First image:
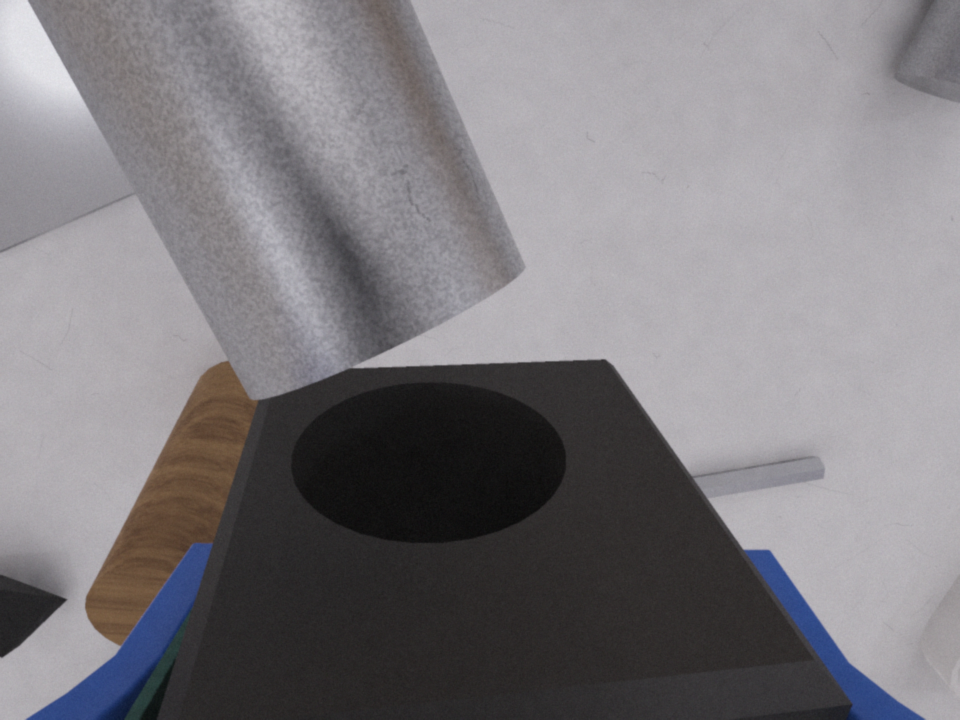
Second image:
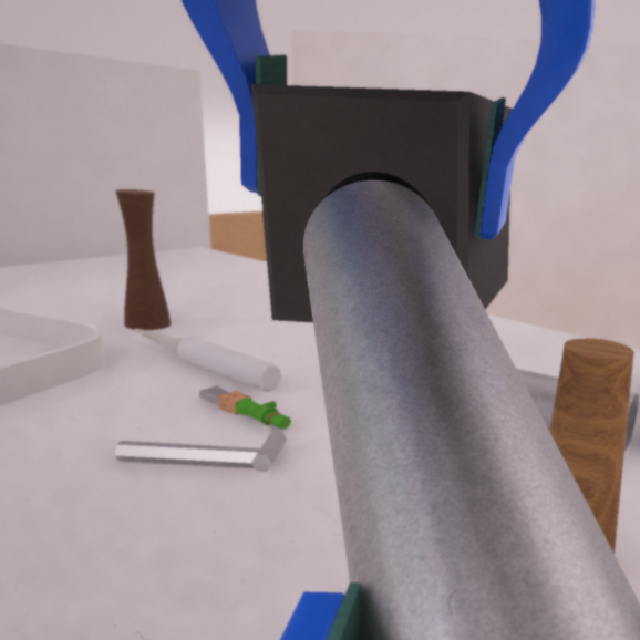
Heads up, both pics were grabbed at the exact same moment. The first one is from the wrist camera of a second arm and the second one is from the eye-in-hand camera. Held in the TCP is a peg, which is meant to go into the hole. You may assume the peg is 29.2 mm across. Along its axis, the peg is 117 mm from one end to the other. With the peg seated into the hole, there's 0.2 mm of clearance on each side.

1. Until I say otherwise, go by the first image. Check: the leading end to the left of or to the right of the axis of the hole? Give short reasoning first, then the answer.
Leading end at [389, 327], hole at [430, 447]
Gap along the axis ≈ 14.5 mm
Pushed straight in, it lands at [393, 449]
Its miss has a component of 37.5 px left
Scale that way ≈ 9.21 px/mm
Offset = 37.5 / 9.21 = 4.1 mm
Answer: left

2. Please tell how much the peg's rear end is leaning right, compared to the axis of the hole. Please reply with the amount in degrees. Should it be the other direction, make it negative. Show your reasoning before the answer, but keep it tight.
Leading end at [389, 327]
20 mm back along its center line: [293, 132]
If it were straight, that would be at [382, 110]
The difference has a component of 96.4 px left
At about 11.54 px/mm, that's 96.4 / 11.54 = 8.4 mm
Its rear end leans asin(8.4 / 20) = 25° that way, so its leading end points right
Answer: -25

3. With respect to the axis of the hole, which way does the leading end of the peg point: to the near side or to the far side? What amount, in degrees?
16° to the near side

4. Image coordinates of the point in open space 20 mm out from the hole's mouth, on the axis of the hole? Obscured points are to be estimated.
[430, 273]

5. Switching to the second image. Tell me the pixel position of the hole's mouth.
[377, 238]

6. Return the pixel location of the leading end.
[375, 248]

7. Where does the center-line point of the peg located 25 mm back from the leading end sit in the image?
[393, 304]

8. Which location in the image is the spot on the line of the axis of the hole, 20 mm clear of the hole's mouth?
[347, 250]

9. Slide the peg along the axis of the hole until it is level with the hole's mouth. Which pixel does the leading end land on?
[394, 239]
